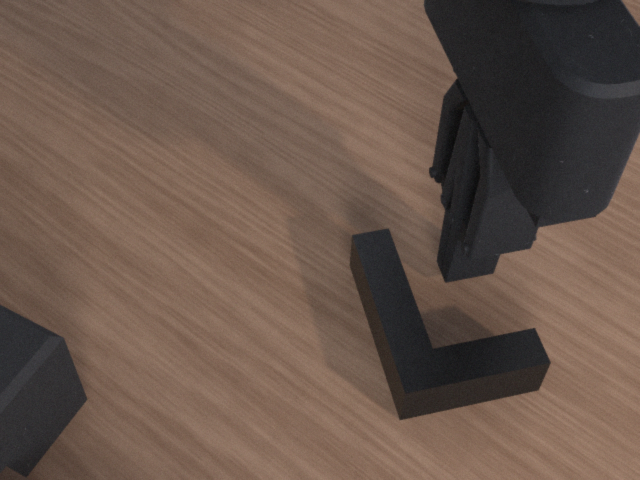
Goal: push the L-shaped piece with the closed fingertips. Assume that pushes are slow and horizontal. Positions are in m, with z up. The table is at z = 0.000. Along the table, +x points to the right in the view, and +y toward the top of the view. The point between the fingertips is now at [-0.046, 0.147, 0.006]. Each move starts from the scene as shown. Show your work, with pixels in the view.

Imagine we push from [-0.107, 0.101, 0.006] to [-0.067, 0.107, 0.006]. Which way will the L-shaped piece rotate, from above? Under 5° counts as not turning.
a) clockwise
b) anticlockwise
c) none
Center of mass: [426, 337]
Path: [326, 357] to [422, 345]
Looking along the push, its line passes 0.001 m right of the center of mass.
That leaves almost no lever to turn it.
Answer: c

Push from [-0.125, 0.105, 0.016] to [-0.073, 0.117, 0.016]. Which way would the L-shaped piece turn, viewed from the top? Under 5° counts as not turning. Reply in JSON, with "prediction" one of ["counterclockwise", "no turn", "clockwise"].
Center of mass: [426, 337]
Path: [282, 336] to [410, 311]
Looking along the push, its line passes 0.011 m left of the center of mass.
Pushing on the left turns it clockwise.
Answer: {"prediction": "clockwise"}

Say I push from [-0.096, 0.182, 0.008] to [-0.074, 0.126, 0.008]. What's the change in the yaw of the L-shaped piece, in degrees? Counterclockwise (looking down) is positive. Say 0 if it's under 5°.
Center of mass: [426, 337]
Path: [350, 203] to [403, 304]
Looking along the push, its line passes 0.001 m right of the center of mass.
That leaves almost no lever to turn it.
Answer: 0

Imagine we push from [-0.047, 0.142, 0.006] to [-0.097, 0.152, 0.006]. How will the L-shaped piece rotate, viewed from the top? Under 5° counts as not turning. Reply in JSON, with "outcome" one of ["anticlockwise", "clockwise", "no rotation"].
Center of mass: [426, 337]
Path: [464, 277] to [350, 256]
Looking along the push, its line passes 0.037 m right of the center of mass.
Pushing on the right turns it counterclockwise.
Answer: {"outcome": "anticlockwise"}

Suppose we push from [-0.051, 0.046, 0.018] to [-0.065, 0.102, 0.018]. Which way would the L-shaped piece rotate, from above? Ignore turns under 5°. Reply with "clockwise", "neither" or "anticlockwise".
Center of mass: [426, 337]
Path: [482, 475] to [433, 341]
The line of the push goes through the center of mass.
That leaves almost no lever to turn it.
Answer: neither

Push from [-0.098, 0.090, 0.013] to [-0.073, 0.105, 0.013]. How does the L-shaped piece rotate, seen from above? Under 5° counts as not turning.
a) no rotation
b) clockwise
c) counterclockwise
Center of mass: [426, 337]
Path: [351, 373] to [412, 341]
Looking along the push, its line passes 0.001 m left of the center of mass.
That leaves almost no lever to turn it.
Answer: a
